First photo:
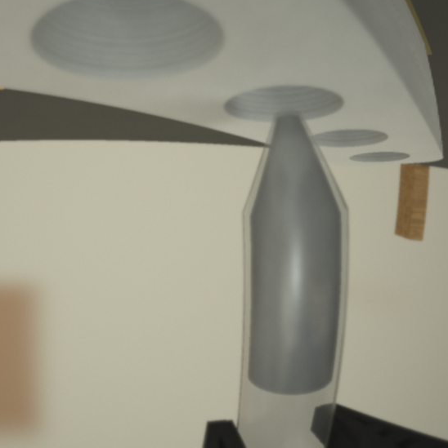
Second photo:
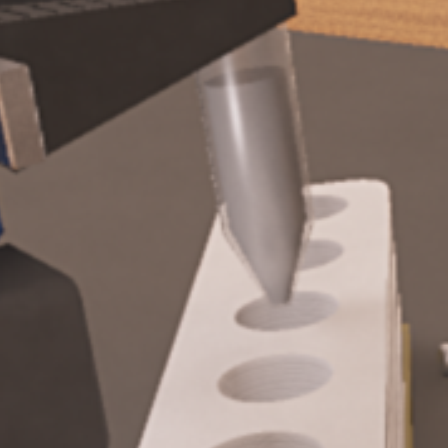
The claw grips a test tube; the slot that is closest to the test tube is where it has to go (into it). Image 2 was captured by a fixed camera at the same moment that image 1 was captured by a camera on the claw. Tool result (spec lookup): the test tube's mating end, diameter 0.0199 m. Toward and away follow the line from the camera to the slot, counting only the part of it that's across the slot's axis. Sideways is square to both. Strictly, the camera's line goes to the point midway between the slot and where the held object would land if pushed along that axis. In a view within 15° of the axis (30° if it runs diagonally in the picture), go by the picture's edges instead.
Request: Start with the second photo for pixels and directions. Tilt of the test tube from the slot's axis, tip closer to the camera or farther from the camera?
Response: closer

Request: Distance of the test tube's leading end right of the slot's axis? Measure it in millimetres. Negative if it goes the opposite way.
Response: -1.1

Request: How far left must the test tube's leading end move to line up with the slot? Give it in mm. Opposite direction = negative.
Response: -1.1

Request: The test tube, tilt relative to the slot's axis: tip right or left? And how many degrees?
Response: right, 1°

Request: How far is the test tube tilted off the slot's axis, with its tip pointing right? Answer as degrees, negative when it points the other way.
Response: 1
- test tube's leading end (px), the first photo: (287, 113)
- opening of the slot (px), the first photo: (284, 106)
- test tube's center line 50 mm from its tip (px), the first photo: (290, 376)
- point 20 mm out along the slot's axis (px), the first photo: (288, 212)
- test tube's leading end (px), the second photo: (280, 304)
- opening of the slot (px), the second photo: (286, 310)
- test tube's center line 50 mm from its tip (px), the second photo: (244, 74)
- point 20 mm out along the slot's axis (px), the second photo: (274, 223)
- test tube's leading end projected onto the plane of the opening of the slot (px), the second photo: (281, 312)
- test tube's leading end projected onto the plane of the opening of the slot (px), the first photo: (286, 104)
